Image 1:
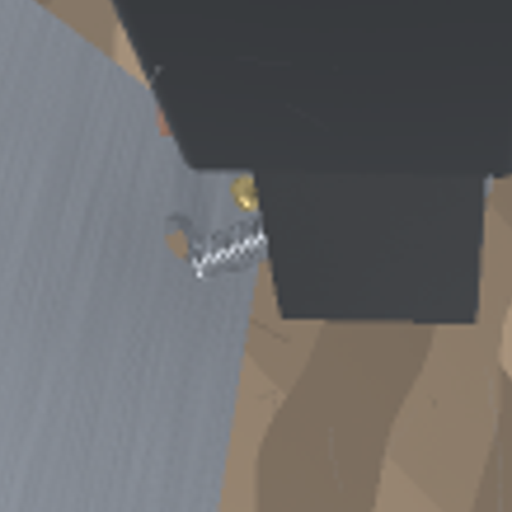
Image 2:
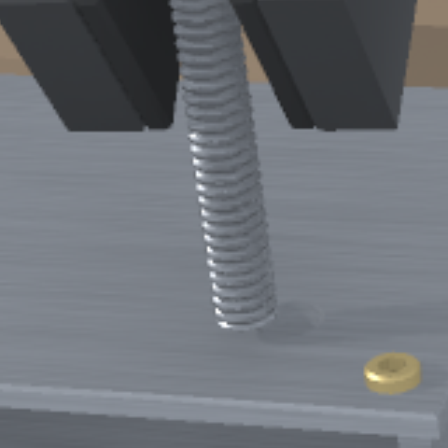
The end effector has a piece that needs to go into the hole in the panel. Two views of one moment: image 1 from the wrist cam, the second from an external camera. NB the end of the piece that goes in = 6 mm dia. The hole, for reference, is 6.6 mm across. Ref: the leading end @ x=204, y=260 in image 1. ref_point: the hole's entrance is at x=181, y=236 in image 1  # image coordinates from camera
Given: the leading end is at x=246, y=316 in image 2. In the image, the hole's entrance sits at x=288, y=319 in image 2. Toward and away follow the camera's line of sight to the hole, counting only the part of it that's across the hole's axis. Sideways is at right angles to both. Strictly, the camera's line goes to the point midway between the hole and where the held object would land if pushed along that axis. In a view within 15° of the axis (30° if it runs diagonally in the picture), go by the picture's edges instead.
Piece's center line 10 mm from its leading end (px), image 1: x=260, y=237
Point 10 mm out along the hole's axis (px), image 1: x=237, y=212
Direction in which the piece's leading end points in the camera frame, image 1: [-0.79, 0.20, 0.58]
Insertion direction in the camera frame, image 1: [-0.79, 0.20, 0.58]
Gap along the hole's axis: 1.8 mm
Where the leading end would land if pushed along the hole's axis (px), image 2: x=249, y=334
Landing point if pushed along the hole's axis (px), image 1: x=194, y=264

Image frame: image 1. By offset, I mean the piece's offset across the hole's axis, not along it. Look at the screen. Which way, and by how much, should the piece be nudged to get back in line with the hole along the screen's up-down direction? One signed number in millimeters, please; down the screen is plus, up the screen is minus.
-4.1 mm

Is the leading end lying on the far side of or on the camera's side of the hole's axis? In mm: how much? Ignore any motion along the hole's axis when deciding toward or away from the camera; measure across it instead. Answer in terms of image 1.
0.2 mm to the far side

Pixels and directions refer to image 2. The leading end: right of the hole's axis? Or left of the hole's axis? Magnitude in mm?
3.7 mm left
